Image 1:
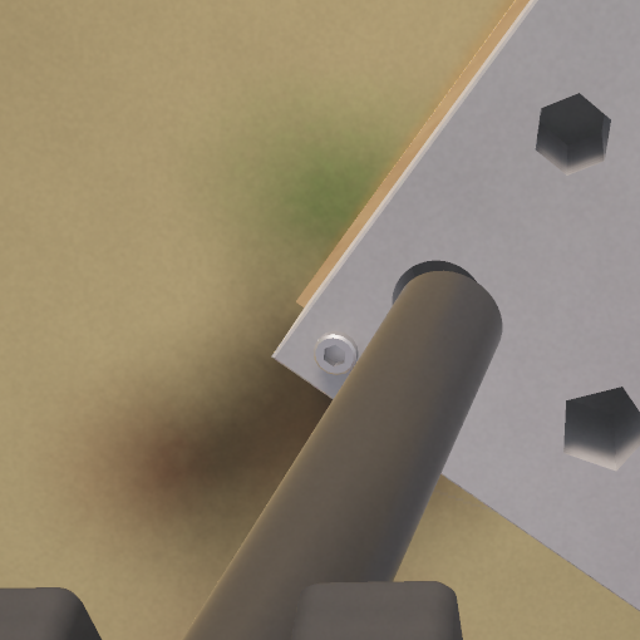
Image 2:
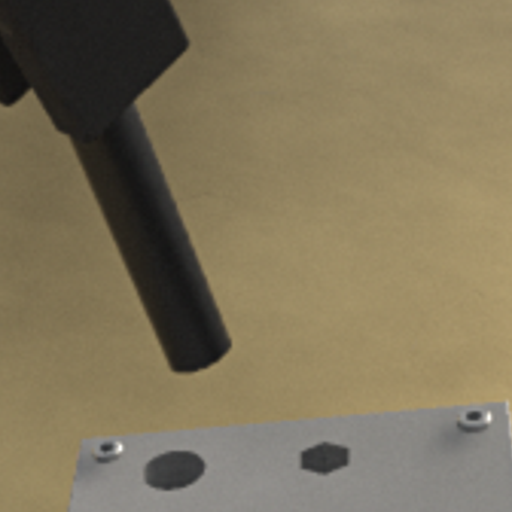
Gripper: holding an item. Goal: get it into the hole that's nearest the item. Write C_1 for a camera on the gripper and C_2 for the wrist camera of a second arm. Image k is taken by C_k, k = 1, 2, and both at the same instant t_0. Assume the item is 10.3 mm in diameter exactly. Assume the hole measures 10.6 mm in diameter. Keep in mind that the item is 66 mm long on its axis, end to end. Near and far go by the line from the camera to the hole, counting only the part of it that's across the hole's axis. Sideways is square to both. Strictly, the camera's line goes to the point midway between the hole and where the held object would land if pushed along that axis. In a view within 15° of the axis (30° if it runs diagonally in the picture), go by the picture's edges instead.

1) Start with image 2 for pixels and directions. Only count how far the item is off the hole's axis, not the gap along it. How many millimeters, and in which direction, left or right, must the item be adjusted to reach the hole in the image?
6.9 mm, left
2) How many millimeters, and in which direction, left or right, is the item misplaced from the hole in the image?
6.9 mm, right
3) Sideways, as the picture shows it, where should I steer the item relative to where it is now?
Further left
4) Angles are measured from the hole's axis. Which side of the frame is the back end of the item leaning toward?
Left
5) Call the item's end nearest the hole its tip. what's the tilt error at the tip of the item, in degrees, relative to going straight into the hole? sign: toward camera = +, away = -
+3°
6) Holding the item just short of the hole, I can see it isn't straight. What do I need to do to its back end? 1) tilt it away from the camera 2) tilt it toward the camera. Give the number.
2
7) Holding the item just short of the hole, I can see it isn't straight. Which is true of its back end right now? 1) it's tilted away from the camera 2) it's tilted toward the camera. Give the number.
1
